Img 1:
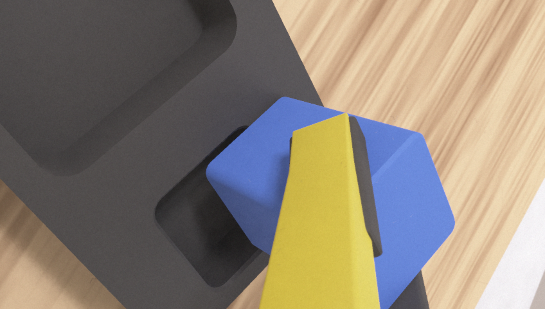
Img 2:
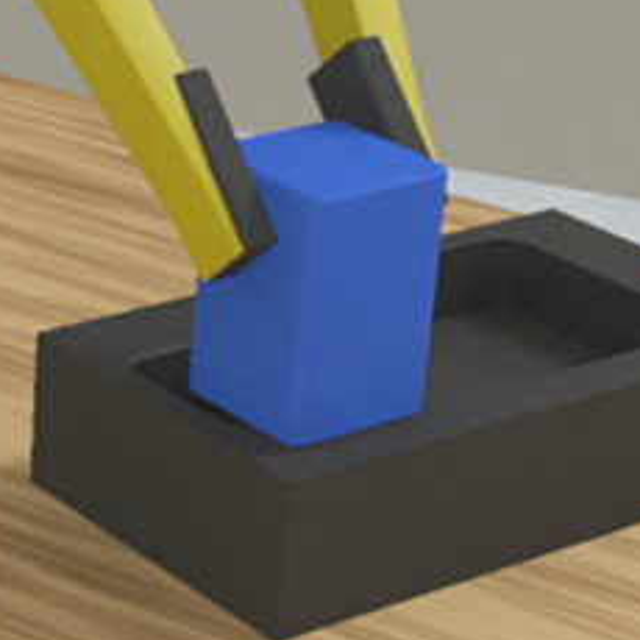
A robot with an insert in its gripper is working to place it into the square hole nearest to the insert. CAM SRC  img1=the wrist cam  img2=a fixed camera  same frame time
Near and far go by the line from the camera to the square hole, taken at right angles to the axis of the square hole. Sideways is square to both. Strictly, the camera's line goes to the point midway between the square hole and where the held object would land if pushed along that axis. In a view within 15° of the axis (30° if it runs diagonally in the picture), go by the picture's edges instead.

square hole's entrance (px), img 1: [231, 210]
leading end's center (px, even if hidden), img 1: [269, 172]
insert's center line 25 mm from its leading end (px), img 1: [324, 196]
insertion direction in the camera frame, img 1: [-0.60, -0.24, 0.76]
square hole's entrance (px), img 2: [249, 373]
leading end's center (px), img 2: [303, 401]
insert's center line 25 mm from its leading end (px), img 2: [314, 286]
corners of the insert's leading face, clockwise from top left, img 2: [187, 389], [313, 355], [421, 413], [293, 449]
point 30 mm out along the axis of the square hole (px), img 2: [261, 237]
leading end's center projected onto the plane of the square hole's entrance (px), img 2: [303, 401]
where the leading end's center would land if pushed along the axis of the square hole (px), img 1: [269, 171]
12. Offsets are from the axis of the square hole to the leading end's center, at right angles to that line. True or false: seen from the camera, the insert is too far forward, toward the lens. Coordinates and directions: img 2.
True
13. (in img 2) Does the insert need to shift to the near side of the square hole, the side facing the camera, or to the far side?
far
